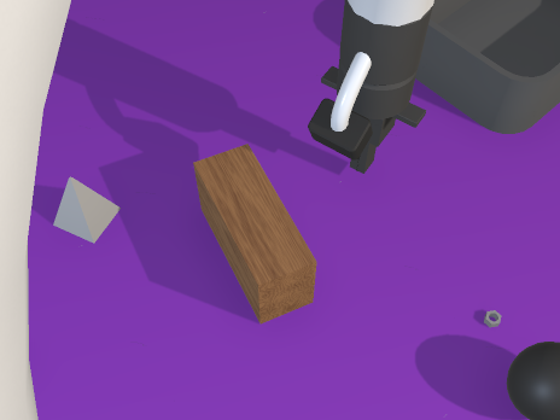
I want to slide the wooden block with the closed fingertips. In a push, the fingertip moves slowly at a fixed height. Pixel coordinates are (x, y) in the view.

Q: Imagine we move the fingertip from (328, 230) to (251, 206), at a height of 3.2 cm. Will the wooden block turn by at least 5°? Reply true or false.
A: true
